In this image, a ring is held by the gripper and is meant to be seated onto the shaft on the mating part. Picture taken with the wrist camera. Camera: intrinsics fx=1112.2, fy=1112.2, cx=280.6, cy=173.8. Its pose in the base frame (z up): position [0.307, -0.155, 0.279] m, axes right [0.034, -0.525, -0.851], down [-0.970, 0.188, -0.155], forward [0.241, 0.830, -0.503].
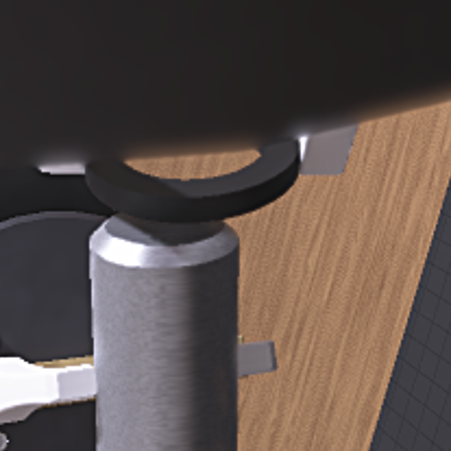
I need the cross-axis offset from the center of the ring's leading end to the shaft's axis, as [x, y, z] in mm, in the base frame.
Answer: [-7.9, -9.5, 8.7]
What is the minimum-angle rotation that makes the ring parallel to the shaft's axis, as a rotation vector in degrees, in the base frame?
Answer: [1, 7, 9]
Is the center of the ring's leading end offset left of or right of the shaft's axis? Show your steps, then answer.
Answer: Leading end at (193, 168), shaft at (164, 224)
Gap along the axis ≈ 3.1 mm
Pushed straight on, it lands at (193, 189)
Its miss has a component of 29.2 px right
Scale that way ≈ 7.26 px/mm
Offset = 29.2 / 7.26 = 4.0 mm
So: right
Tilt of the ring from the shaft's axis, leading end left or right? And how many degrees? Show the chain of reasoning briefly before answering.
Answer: Leading end at (193, 168)
10 mm back along its center line: (190, 105)
If it were straight, that would be at (193, 101)
The difference has a component of 3.1 px left
At about 7.15 px/mm, that's 3.1 / 7.15 = 0.4 mm
Its tail end leans asin(0.4 / 10) = 2° that way, so its leading end points right
So: right, 2 deg
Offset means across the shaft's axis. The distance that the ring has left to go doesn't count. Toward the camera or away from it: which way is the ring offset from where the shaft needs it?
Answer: Away
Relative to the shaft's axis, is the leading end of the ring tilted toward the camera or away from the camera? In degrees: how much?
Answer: away, 11 deg
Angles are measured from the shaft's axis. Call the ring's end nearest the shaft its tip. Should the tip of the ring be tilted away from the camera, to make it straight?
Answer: No
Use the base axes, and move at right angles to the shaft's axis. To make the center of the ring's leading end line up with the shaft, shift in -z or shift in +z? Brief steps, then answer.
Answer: Move right ≈ -4.0 mm, along [0.07, -0.45, -0.89]
Move away from the camera ≈ -14.6 mm, along [0.52, 0.78, -0.35]
z: -4.0 × -0.89 + -14.6 × -0.35 = 8.7 mm
So: +z
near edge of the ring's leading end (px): (196, 224)
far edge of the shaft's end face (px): (165, 204)
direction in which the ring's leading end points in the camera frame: [0.01, 0.88, 0.48]
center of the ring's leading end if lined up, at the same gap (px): (164, 202)
